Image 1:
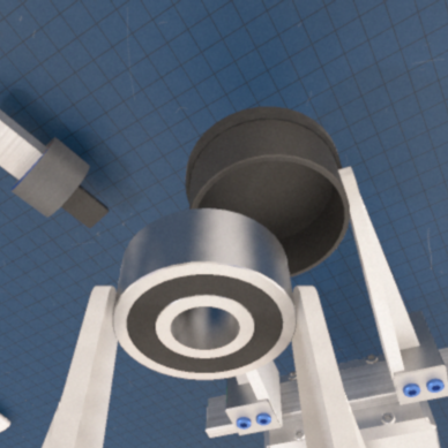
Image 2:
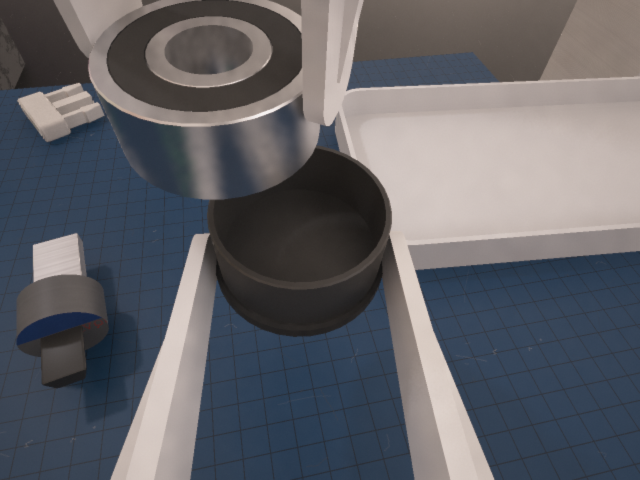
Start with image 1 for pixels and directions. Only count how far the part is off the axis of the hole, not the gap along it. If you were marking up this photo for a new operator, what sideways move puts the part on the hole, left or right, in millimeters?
Right, 17.5 mm
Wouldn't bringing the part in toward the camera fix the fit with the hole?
No
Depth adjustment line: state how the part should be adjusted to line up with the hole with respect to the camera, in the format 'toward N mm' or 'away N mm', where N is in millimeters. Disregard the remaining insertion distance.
away 1.7 mm
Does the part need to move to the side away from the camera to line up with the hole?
Yes
